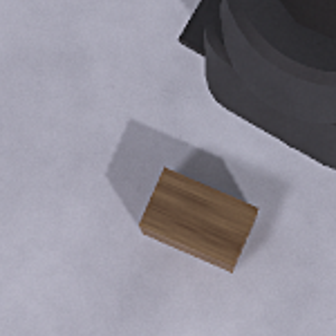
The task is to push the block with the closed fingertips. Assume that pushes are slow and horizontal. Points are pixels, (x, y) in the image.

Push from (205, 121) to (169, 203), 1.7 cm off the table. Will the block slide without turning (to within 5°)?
No
